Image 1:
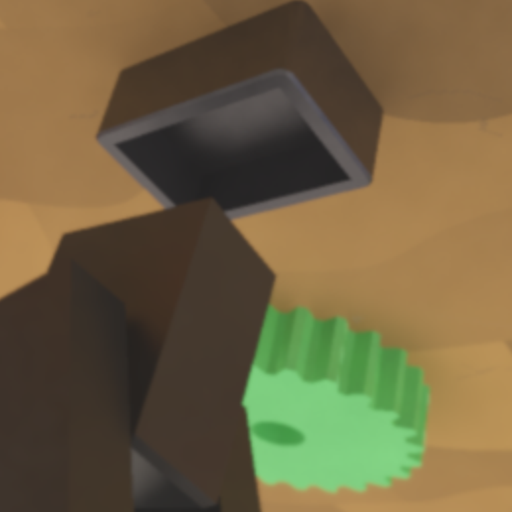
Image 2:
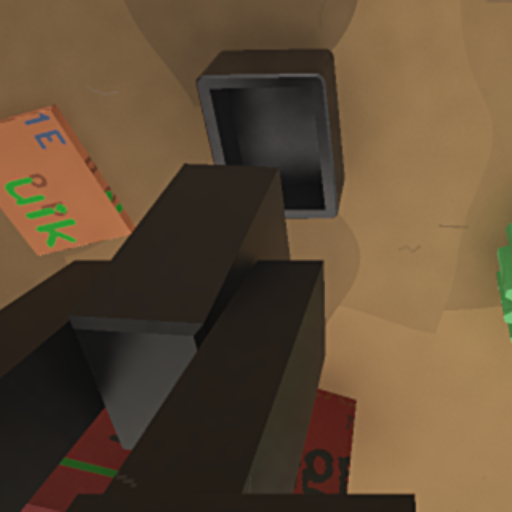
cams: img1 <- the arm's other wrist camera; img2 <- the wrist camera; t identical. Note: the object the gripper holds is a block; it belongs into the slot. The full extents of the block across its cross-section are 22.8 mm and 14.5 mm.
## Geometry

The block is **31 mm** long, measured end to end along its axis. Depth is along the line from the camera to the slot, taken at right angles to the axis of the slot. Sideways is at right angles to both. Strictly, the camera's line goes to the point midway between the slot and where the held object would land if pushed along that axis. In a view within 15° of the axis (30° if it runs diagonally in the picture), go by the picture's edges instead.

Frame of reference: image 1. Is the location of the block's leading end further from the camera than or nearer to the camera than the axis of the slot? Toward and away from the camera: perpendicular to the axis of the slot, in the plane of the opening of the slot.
Further

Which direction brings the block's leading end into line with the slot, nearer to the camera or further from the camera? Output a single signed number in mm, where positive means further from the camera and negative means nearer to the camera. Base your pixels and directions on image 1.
-2

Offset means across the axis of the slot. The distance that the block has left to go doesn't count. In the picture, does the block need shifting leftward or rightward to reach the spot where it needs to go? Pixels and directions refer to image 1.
It needs shifting rightward.

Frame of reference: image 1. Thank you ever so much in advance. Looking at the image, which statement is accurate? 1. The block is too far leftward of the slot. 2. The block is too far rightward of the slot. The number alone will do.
1

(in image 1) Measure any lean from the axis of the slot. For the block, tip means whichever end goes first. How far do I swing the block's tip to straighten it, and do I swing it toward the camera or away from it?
2.0°, toward the camera

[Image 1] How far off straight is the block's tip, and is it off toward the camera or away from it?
2.0°, away from the camera
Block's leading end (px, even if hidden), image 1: [169, 248]
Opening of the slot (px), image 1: [229, 161]
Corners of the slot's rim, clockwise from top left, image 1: [113, 144], [279, 87], [352, 179], [190, 221]
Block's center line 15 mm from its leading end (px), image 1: [133, 351]
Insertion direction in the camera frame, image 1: [0.24, -0.82, 0.51]
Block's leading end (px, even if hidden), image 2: [243, 221]
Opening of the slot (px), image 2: [270, 153]
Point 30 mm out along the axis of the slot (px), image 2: [219, 272]
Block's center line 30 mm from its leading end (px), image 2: [159, 389]
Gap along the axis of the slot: 14 mm
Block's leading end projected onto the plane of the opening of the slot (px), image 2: [264, 173]
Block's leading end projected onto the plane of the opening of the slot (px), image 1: [194, 160]

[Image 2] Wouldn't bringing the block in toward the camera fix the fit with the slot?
Yes

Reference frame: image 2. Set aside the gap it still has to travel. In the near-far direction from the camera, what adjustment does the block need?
Move it nearer the camera.
